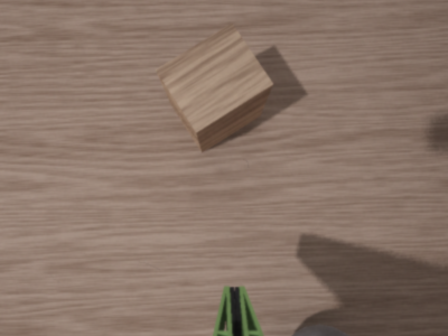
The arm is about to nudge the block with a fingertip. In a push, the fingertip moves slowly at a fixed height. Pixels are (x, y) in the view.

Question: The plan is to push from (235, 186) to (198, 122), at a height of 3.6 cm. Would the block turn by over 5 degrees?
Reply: Yes.
